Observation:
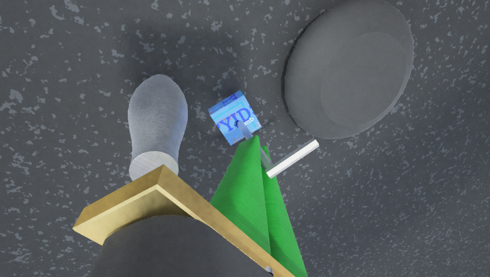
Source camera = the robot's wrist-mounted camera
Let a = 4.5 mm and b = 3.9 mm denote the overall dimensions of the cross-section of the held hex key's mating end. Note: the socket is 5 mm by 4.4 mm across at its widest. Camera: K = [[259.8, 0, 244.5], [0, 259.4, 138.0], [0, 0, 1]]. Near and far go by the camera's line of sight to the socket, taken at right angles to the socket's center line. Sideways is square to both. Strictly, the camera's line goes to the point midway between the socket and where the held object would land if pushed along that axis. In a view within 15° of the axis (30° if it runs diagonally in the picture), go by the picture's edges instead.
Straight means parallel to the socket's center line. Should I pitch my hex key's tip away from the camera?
No.

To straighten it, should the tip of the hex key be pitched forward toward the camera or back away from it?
The tip should be pitched forward toward the camera.

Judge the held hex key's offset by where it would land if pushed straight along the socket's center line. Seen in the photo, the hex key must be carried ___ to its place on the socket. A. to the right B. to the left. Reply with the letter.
B
